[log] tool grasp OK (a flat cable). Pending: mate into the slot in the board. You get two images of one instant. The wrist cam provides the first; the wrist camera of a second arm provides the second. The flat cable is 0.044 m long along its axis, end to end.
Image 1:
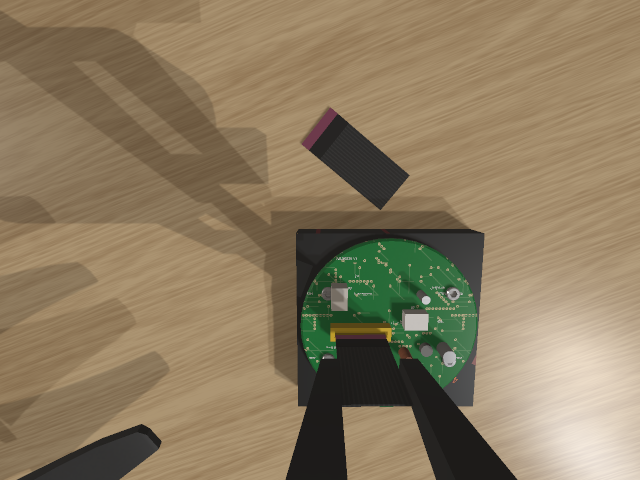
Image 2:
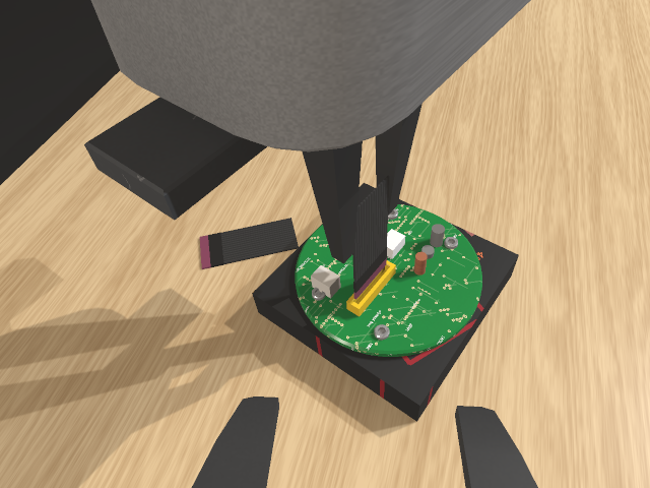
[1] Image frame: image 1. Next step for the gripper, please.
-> It's lined up and straight, so slide it straight in.
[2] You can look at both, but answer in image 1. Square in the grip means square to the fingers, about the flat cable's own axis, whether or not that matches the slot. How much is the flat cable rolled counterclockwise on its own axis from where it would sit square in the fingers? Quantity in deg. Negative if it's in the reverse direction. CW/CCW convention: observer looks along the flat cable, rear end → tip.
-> 0
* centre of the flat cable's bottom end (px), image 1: (360, 335)
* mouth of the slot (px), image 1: (360, 334)
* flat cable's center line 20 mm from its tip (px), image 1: (366, 361)
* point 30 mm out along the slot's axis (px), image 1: (370, 374)
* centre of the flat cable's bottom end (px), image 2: (370, 280)
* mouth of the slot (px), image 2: (371, 282)
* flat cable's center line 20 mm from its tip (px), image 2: (370, 245)
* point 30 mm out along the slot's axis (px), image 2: (371, 228)
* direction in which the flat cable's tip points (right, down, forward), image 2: [0.06, 0.65, 0.76]
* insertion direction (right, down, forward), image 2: [0.06, 0.65, 0.76]
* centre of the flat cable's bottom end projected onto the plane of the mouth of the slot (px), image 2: (370, 283)
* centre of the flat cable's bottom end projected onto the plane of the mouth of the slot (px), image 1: (359, 334)
